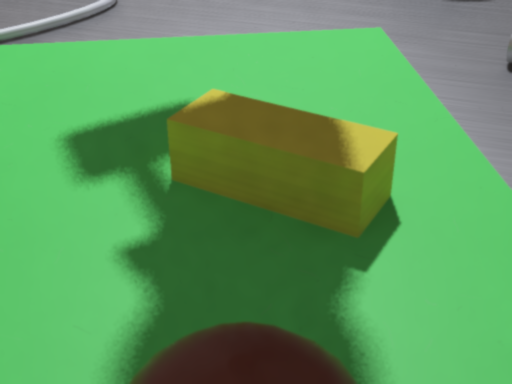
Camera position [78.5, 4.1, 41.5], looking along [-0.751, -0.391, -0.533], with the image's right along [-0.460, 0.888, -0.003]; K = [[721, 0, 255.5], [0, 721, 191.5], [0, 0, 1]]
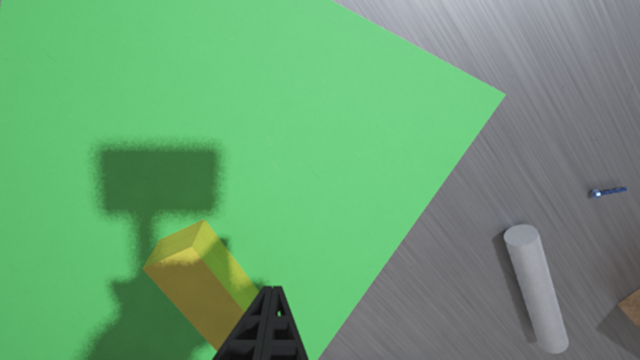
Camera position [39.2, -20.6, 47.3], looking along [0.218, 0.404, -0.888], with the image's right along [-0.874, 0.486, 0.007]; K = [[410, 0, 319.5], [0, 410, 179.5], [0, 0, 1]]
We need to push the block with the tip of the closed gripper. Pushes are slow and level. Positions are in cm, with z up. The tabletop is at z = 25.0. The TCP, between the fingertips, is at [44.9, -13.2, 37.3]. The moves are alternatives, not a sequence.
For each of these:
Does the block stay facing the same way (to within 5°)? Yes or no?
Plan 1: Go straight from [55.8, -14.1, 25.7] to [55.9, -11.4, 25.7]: Yes
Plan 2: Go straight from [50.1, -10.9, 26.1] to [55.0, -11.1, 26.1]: No
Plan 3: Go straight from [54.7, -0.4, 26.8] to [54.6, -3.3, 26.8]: Yes
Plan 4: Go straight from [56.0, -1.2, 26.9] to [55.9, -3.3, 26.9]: Yes
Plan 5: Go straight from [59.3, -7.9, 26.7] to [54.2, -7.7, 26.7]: No
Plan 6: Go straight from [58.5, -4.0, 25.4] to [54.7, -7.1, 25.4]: No
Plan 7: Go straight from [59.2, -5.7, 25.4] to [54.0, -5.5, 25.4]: No
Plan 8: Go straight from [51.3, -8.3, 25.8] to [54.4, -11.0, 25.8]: No
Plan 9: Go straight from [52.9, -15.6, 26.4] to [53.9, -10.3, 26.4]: Yes
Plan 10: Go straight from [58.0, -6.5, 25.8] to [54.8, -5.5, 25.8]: No
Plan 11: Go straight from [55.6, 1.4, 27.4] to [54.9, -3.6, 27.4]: Yes
